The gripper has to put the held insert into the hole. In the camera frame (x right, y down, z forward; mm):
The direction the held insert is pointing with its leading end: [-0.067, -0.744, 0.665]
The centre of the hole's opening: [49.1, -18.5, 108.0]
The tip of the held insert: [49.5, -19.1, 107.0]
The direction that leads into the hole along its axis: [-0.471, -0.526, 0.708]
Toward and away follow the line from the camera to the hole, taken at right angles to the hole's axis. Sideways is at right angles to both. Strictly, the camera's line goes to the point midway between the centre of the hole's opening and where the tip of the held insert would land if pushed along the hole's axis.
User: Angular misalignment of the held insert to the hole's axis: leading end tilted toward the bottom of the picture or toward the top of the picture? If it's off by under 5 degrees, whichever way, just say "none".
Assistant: Up
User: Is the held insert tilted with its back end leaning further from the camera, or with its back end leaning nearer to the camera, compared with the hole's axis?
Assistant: Nearer
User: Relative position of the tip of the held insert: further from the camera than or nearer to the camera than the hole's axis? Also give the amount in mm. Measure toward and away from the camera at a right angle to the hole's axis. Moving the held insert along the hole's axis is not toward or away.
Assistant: Nearer, 0.4 mm
